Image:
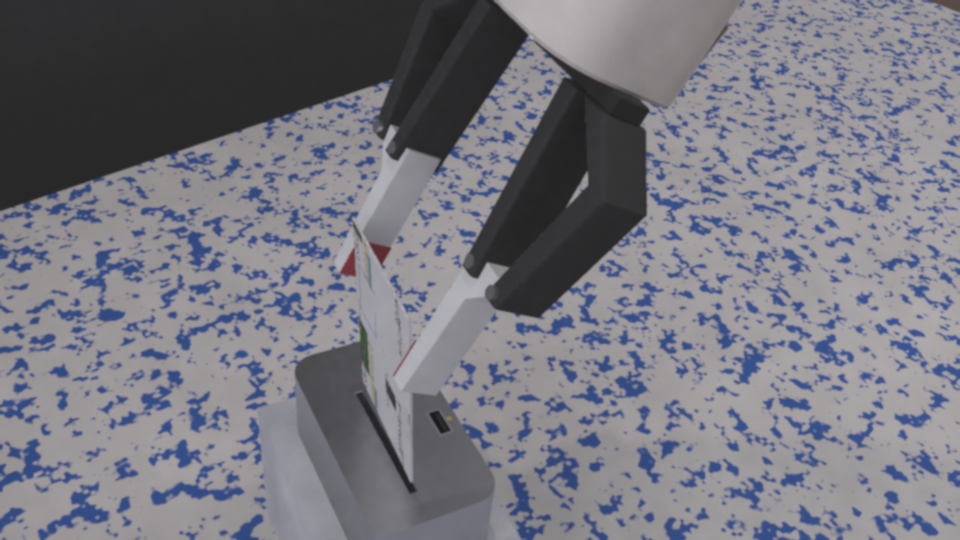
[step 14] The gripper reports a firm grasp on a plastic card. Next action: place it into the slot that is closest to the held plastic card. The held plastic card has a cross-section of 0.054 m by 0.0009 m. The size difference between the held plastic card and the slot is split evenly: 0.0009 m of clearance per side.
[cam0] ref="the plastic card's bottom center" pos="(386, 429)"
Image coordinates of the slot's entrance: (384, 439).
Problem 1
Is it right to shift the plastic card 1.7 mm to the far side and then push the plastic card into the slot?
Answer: Not yet. Tilt the plastic card's upper end 2.6° right and 3.2° to the far side, pivoting on its bottom. Turn it 2.4° counterclockwise, as seen from its upper end. Then make that move, and guide it straight in.
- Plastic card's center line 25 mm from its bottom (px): (385, 387)
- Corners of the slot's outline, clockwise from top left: (355, 393), (361, 391), (416, 491), (409, 493)
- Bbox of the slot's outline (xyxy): [355, 391, 416, 493]
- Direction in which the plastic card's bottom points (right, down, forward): [-0.04, 0.74, 0.68]
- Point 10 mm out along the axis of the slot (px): (385, 422)
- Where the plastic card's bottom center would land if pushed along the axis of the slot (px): (386, 443)
